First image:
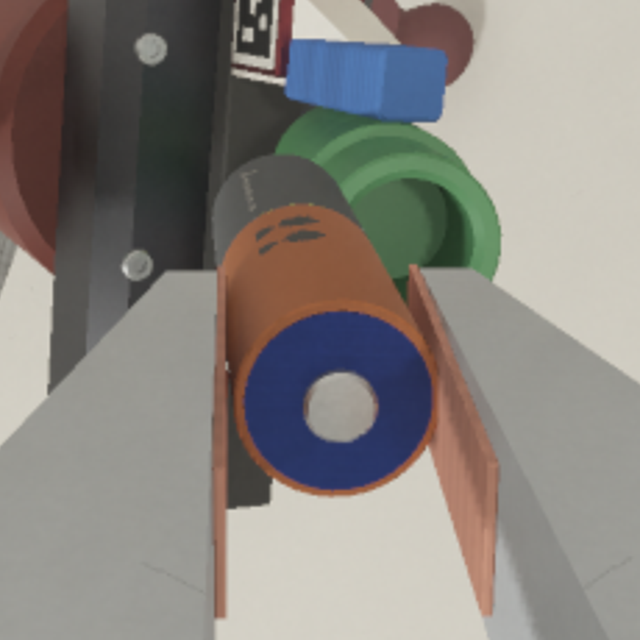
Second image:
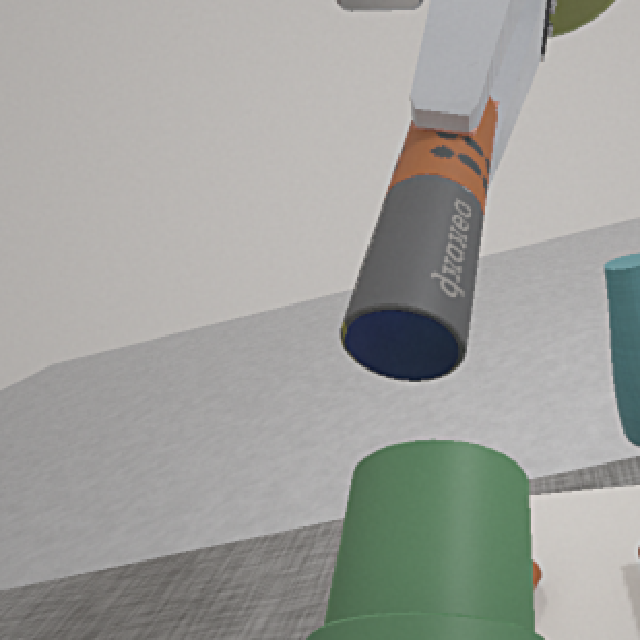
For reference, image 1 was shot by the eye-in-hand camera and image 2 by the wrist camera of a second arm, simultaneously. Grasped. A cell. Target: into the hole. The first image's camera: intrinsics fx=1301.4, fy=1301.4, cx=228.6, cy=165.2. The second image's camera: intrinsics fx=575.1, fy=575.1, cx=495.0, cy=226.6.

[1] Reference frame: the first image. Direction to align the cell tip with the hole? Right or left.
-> Right
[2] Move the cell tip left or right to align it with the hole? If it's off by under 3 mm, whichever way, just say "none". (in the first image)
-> Right
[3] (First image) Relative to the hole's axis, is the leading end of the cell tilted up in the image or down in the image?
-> Up
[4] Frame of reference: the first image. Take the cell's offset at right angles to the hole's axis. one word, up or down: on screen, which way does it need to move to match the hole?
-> down
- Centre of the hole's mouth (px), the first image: [410, 245]
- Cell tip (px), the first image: [279, 219]
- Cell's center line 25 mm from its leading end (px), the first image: [302, 291]
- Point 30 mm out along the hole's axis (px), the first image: [471, 311]
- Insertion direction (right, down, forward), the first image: [-0.05, -0.14, 0.99]
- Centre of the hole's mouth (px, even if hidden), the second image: [441, 480]
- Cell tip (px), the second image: [402, 348]
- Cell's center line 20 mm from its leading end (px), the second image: [430, 228]
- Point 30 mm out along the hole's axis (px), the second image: [455, 291]
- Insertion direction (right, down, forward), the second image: [0.00, 0.67, -0.74]
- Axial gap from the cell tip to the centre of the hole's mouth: 7.9 mm
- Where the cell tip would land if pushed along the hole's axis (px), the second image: [392, 412]
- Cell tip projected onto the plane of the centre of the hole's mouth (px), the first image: [273, 206]
